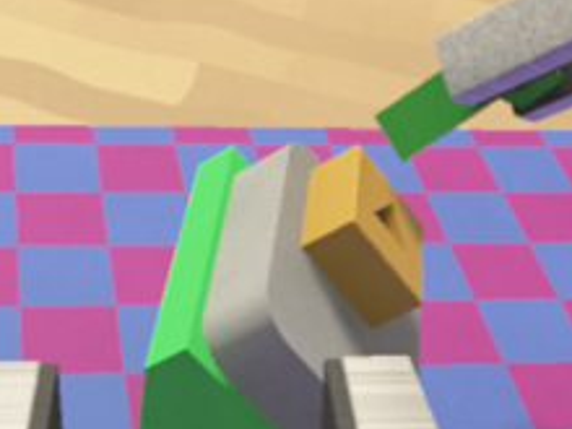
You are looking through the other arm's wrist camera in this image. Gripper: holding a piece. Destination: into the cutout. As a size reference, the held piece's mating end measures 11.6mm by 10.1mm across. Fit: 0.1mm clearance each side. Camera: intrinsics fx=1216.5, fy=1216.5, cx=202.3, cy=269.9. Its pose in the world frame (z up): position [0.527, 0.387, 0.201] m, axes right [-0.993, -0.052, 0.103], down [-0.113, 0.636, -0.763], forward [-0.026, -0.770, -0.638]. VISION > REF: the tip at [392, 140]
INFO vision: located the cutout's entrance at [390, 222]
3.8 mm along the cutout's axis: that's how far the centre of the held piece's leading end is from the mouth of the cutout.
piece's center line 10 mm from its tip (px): [432, 113]
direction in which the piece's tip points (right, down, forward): [-0.78, 0.52, 0.36]
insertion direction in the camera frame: [-0.77, 0.41, 0.48]
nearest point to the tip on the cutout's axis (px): [407, 214]
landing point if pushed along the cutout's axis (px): [376, 149]
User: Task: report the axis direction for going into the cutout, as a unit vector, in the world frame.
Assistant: [0.71, -0.07, -0.70]
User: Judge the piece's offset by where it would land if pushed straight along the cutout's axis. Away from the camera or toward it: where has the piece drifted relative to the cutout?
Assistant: Away from it
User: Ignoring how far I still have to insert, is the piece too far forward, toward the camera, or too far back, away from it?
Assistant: It's too far back.
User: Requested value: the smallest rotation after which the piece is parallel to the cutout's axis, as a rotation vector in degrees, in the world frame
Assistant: [-7, 0, -7]
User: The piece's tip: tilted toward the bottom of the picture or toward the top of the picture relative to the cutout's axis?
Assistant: down
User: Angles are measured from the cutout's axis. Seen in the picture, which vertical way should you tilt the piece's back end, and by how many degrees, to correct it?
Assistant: Down, 6°
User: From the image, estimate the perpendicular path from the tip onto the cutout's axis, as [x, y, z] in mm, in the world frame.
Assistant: [-2.7, 19.0, -4.5]
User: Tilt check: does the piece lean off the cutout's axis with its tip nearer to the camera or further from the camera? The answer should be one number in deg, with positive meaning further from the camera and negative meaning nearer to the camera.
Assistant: -8
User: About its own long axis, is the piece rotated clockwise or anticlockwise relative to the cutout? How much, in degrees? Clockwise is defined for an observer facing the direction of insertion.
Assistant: clockwise, 38 degrees
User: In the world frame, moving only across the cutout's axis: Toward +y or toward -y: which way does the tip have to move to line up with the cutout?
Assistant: +y
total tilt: 10 degrees
